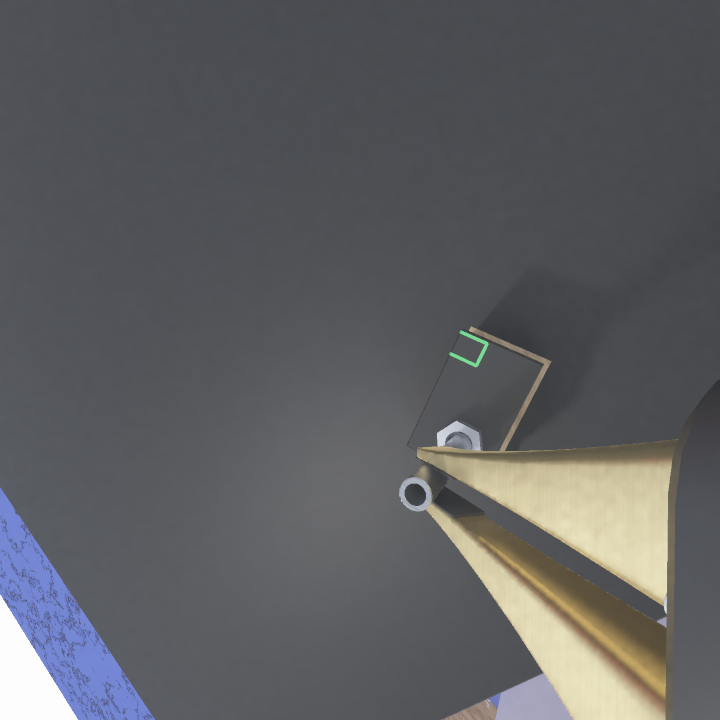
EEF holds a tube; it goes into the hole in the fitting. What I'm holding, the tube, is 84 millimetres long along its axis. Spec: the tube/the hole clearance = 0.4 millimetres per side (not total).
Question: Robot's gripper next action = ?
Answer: Shift the tube 0.9 mm to the left. Then slide it straight in.
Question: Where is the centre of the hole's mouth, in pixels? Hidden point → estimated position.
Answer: [458, 445]
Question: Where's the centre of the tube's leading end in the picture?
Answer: [460, 446]
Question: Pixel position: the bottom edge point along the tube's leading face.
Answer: [460, 457]
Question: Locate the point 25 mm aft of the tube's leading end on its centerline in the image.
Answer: [450, 456]
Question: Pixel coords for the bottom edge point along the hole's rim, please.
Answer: [458, 457]
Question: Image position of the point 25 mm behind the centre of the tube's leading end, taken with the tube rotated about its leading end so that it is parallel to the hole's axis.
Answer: [450, 456]
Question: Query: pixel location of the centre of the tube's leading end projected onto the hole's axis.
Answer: [458, 445]
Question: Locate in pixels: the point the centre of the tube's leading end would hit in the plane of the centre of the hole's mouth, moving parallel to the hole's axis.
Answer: [460, 446]
